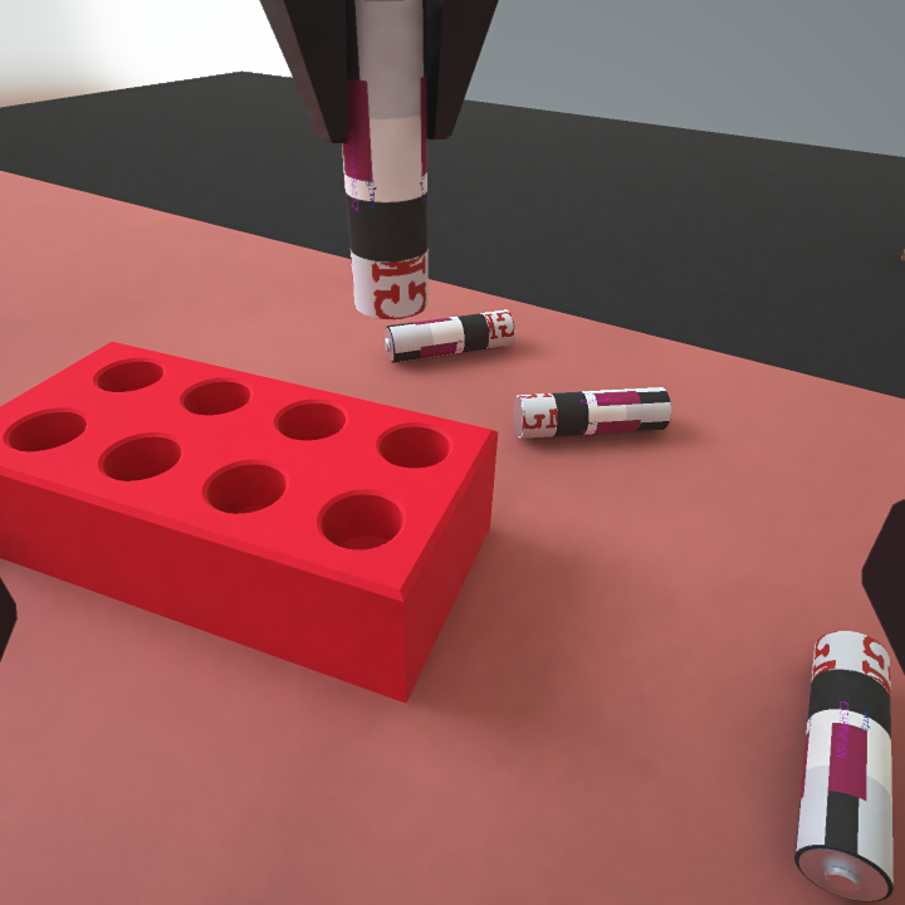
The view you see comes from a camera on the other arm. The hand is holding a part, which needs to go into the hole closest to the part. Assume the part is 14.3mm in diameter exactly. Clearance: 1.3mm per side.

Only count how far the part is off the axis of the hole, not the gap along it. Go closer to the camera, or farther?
Farther.

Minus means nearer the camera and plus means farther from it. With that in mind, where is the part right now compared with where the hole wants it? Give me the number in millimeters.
-7.2 mm

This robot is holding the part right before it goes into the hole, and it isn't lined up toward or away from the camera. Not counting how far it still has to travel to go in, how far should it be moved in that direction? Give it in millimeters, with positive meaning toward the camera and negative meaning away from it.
-7.2 mm

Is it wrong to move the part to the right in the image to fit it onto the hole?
No
